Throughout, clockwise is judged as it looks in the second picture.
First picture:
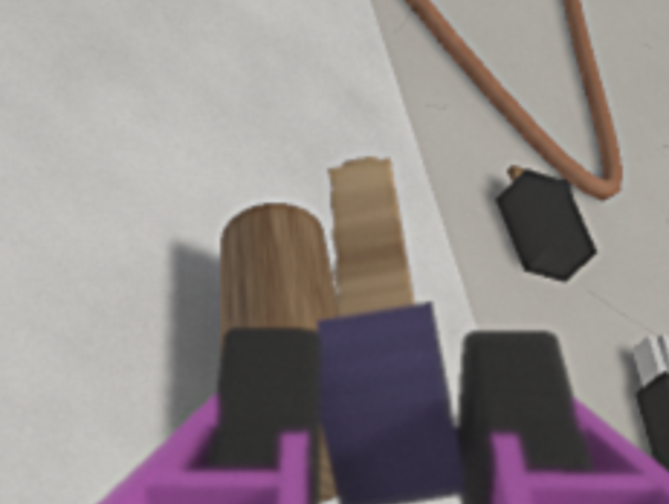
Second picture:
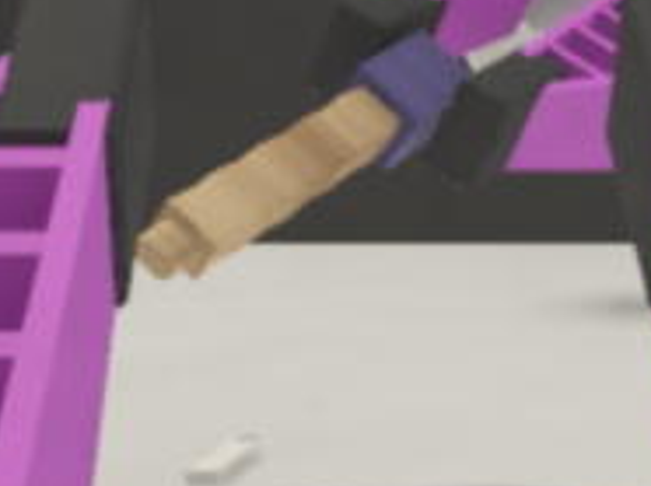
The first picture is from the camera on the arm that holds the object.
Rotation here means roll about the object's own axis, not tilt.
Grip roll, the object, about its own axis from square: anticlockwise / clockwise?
Clockwise
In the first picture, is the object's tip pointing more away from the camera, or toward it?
Away
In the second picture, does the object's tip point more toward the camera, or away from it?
Toward
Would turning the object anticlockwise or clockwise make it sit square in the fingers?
Anticlockwise
